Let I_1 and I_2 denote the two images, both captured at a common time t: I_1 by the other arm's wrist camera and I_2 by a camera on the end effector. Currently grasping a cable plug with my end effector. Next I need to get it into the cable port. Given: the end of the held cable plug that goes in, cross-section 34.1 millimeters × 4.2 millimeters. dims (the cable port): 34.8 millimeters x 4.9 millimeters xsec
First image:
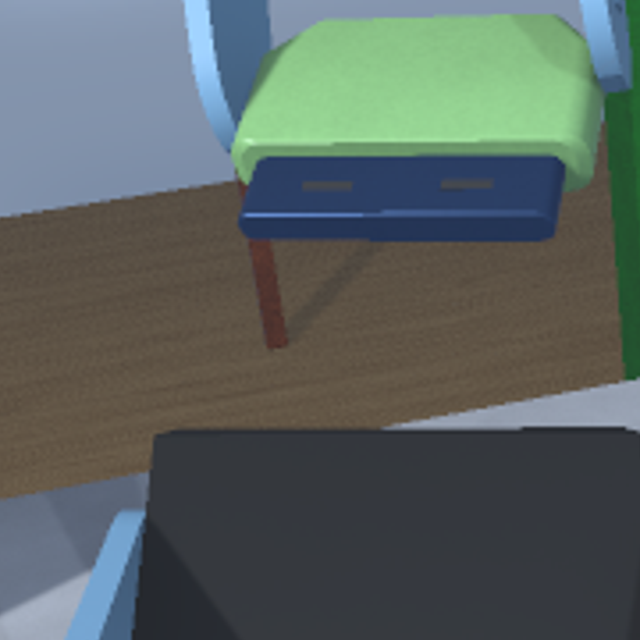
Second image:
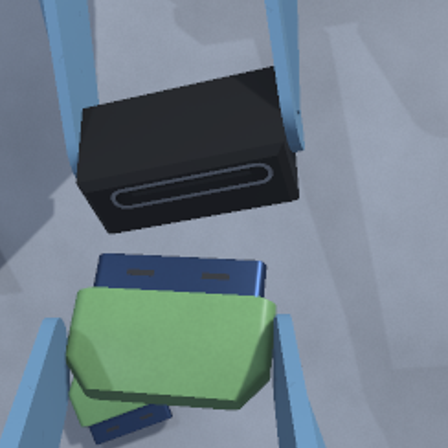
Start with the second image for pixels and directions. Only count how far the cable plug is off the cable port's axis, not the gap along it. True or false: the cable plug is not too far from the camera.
True

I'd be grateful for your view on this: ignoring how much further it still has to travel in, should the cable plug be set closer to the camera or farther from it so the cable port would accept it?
farther

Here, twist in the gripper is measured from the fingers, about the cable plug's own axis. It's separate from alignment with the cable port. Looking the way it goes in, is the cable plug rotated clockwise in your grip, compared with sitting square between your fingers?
No

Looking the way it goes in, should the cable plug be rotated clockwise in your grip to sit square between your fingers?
Yes

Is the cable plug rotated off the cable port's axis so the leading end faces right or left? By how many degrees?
right, 7.3°

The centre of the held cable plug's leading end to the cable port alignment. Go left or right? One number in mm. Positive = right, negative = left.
2

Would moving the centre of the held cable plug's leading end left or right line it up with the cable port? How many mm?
right, 2 mm

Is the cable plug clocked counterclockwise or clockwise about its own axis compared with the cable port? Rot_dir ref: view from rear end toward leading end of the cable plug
clockwise

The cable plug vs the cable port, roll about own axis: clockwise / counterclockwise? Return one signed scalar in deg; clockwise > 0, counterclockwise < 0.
9.4

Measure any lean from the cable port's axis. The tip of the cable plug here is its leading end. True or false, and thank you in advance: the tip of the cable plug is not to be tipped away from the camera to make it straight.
False

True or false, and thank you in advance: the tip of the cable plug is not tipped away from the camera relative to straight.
True
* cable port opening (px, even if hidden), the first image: [389, 452]
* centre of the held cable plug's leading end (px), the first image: [393, 228]
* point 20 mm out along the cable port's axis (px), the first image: [394, 289]
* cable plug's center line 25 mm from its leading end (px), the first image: [433, 64]
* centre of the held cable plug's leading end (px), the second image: [182, 261]
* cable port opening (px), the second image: [190, 186]
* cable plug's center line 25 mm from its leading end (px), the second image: [164, 377]
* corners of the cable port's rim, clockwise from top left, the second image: [113, 193], [264, 164], [269, 179], [121, 207]
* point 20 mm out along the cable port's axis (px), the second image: [190, 261]
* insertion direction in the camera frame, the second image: [-0.01, -0.87, 0.50]
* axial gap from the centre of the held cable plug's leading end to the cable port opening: 24 mm
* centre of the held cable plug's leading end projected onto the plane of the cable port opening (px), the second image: [182, 170]
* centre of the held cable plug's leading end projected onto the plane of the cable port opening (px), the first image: [387, 421]
